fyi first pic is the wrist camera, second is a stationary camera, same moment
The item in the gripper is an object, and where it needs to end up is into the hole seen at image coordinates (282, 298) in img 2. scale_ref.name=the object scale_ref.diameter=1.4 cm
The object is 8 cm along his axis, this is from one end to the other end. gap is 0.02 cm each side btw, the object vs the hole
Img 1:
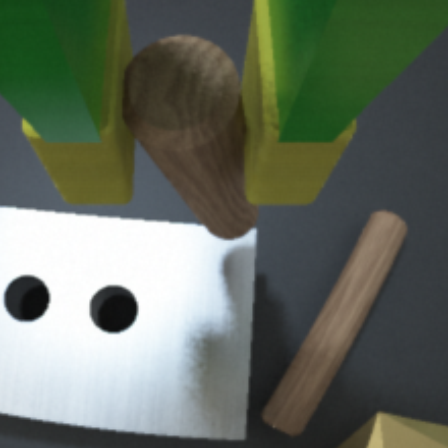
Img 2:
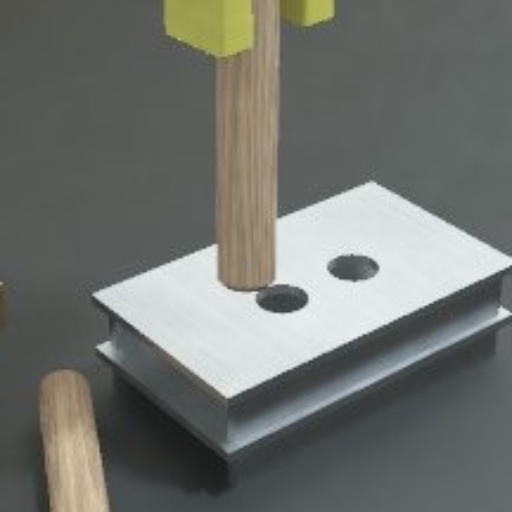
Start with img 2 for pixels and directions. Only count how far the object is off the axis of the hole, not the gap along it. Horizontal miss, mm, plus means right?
-9.0 mm
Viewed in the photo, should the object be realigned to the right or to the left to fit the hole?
Right
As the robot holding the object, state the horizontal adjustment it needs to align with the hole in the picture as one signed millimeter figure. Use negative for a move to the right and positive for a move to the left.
-9.0 mm
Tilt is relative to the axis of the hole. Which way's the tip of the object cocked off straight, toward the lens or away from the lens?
Toward
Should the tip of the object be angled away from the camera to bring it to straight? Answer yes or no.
yes
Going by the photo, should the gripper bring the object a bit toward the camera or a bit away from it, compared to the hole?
A bit away from the camera, 35.3 mm.
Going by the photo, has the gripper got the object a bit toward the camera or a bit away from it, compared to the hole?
A bit toward the camera, 35.3 mm.
